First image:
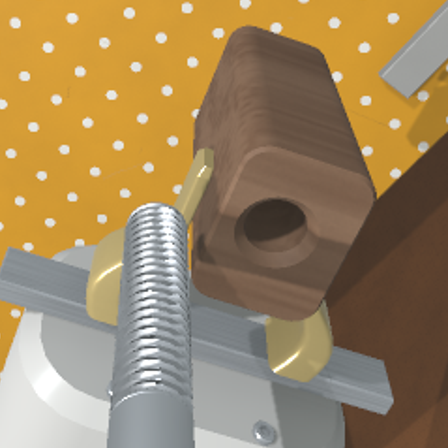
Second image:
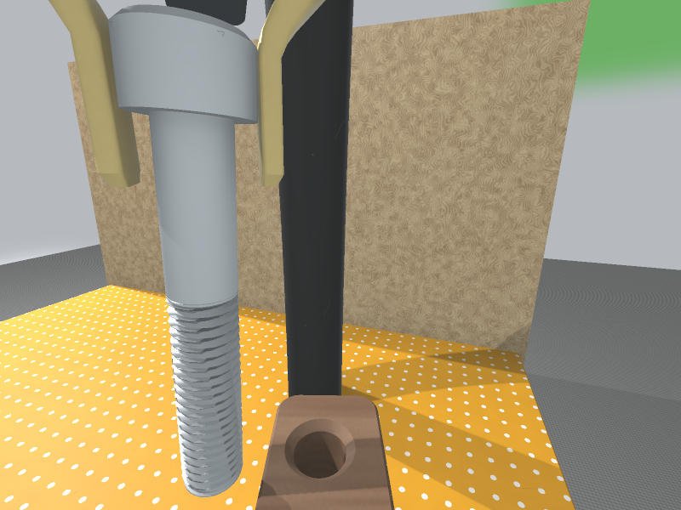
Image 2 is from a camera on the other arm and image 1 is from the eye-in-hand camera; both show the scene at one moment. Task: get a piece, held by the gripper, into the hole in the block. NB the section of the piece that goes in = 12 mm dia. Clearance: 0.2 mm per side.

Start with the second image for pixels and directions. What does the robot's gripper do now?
Swing the piece's back end 2.3° left, pivoting on its tip. Shift the piece 23.1 mm right and 1.4 mm farther from the camera. Then slide it straight in.
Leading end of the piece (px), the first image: [156, 226]
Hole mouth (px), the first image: [276, 233]
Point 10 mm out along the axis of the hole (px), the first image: [282, 270]
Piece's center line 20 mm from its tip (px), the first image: [154, 305]
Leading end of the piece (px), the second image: [213, 471]
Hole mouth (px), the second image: [320, 446]
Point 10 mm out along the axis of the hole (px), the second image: [320, 412]
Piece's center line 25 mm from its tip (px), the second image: [208, 370]
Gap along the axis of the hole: 0.4 mm
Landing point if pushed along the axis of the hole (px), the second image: [214, 472]
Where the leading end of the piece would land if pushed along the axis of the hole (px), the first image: [156, 225]
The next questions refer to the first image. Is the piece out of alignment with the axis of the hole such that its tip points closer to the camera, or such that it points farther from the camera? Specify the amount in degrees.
0.1° farther
